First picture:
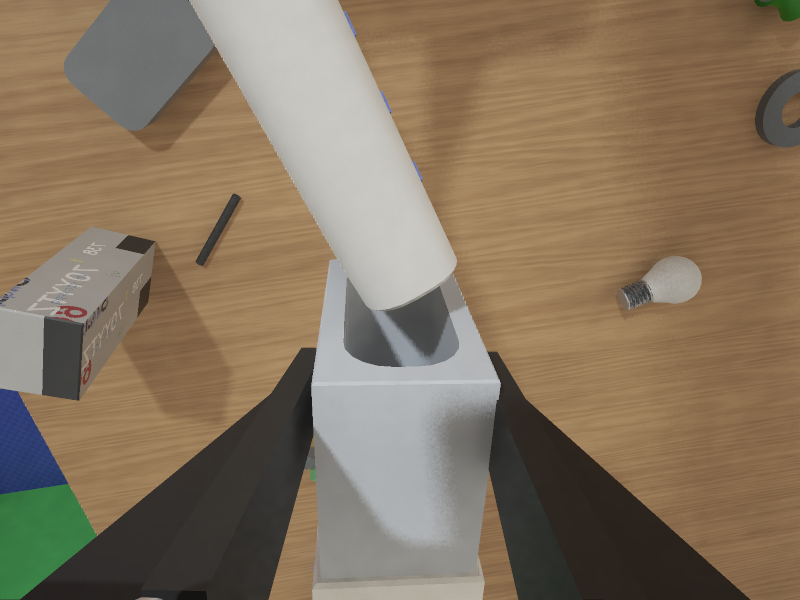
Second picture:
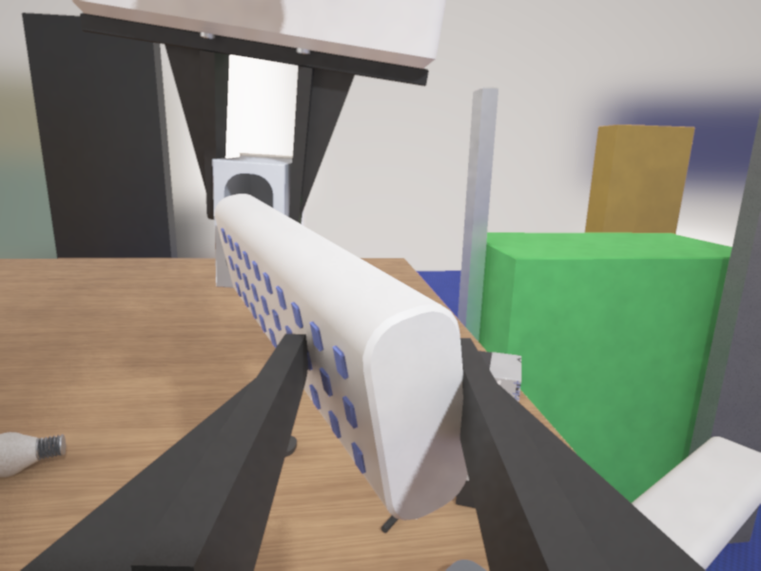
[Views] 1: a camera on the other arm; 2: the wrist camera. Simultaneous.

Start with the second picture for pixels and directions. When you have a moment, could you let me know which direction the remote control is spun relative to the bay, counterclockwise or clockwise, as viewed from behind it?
Counterclockwise

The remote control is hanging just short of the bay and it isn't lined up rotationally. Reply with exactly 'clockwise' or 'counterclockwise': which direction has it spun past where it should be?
counterclockwise

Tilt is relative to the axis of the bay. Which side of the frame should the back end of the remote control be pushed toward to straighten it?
Left

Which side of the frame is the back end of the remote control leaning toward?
Right

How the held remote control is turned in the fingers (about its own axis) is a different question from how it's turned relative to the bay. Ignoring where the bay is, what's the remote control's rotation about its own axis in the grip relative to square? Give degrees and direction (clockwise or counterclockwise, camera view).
10° counterclockwise

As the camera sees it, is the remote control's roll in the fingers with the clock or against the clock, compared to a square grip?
against the clock

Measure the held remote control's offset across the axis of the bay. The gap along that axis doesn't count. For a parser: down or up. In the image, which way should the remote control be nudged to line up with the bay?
up

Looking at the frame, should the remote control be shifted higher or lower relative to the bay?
Higher

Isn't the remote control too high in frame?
No

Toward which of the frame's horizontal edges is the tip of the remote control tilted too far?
Toward the top edge
